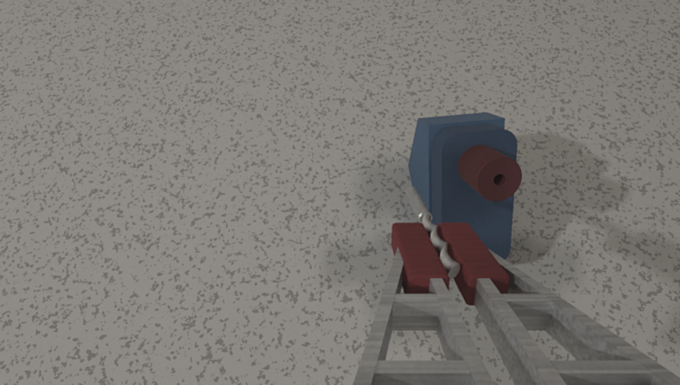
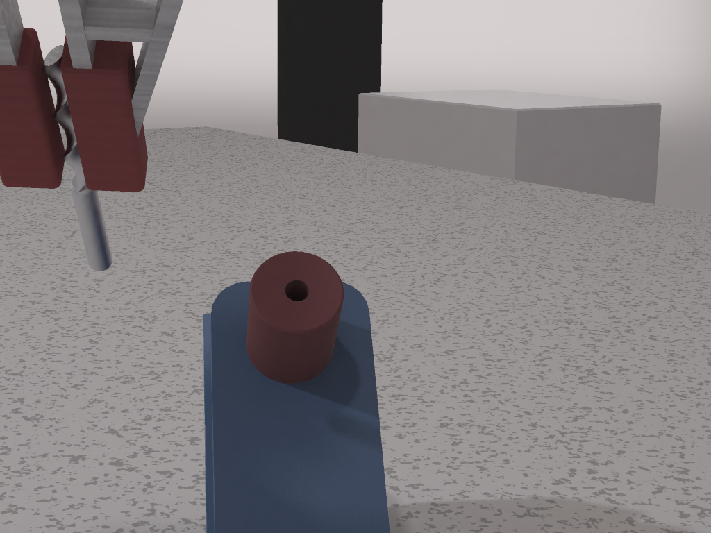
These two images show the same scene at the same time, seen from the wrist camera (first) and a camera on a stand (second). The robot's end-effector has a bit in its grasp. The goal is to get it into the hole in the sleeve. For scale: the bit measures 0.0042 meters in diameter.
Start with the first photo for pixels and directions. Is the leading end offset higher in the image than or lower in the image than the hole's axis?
lower
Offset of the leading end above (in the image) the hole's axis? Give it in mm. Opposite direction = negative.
-1.3
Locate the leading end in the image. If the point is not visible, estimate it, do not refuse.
(411, 191)
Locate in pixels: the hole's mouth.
(499, 179)
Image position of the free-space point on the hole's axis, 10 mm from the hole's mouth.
(511, 188)
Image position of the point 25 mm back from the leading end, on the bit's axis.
(425, 218)
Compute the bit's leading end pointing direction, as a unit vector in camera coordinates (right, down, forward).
[0.00, -0.32, 0.95]
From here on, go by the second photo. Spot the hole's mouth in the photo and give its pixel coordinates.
(297, 290)
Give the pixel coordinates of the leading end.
(100, 262)
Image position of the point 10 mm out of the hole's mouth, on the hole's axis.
(300, 263)
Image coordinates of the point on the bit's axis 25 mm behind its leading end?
(82, 181)
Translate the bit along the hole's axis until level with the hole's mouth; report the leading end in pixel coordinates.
(104, 286)
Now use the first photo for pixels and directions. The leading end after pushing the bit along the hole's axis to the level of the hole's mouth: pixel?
(406, 184)
